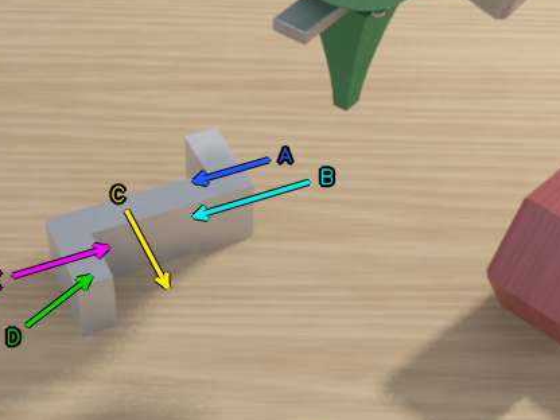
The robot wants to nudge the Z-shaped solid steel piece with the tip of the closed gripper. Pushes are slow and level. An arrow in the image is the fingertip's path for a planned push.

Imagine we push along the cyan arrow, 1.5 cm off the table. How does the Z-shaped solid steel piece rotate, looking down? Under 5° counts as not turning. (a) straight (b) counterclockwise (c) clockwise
a
